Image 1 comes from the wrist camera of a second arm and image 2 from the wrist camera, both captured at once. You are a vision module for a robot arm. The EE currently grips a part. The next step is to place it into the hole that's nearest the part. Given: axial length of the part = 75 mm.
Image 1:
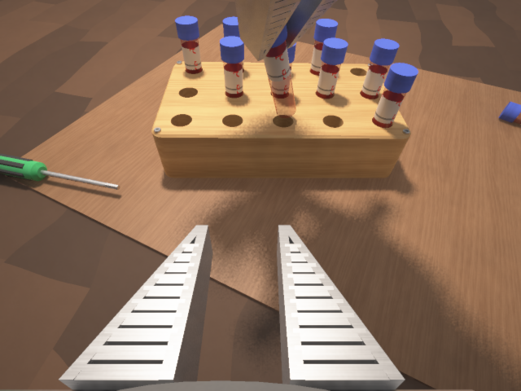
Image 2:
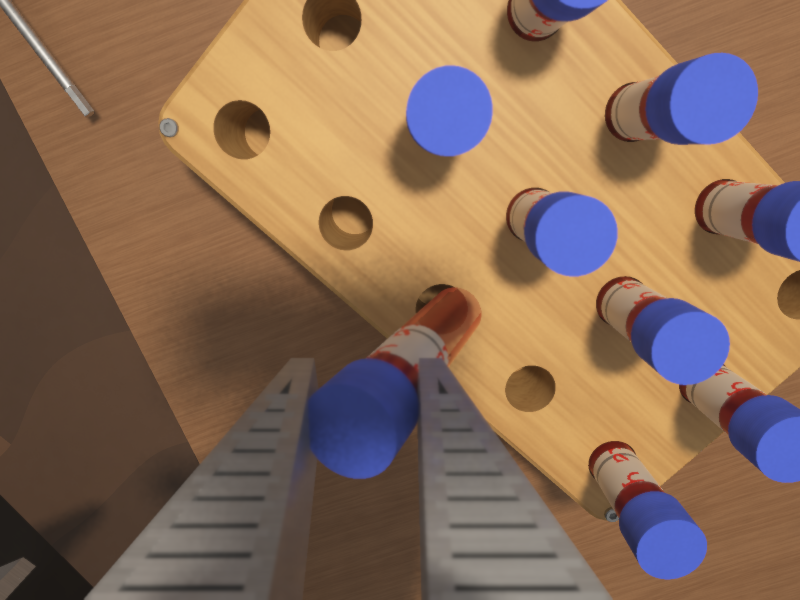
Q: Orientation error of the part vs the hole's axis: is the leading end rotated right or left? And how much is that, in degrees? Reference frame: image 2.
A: right, 19°

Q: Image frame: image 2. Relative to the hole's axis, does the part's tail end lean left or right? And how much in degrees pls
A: left, 19°

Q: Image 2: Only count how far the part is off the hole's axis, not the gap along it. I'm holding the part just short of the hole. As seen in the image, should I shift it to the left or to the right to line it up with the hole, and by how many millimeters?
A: To the left, 4 mm

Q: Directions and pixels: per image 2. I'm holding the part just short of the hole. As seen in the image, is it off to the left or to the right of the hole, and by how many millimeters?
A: To the right, 4 mm

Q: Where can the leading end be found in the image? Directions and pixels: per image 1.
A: (286, 111)

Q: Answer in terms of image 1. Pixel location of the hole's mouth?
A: (283, 120)

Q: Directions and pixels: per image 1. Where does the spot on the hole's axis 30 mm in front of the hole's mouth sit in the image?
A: (286, 84)

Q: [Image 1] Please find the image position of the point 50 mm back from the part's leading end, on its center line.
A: (275, 55)

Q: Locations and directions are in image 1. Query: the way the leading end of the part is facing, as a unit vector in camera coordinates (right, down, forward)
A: [0.21, 0.41, 0.89]

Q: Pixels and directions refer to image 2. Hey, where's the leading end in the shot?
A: (457, 311)

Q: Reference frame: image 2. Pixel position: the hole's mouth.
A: (441, 309)

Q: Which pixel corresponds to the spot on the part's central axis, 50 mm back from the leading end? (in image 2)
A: (397, 377)

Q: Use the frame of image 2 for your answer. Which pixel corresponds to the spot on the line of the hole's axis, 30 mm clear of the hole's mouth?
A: (450, 342)

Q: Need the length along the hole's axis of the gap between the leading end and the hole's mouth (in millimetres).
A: 6 mm

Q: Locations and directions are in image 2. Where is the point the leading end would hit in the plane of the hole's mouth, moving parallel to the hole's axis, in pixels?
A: (455, 305)

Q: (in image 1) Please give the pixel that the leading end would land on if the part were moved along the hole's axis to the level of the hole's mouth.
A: (285, 118)

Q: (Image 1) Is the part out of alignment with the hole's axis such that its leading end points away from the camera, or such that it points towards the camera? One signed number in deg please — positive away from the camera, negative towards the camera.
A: 16

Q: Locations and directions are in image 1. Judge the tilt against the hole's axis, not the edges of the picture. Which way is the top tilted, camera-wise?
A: Toward the camera.

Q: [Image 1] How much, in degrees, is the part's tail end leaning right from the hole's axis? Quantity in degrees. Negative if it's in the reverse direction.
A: -12

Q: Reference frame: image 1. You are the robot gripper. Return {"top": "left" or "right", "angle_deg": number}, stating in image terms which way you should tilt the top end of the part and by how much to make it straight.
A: {"top": "right", "angle_deg": 12}
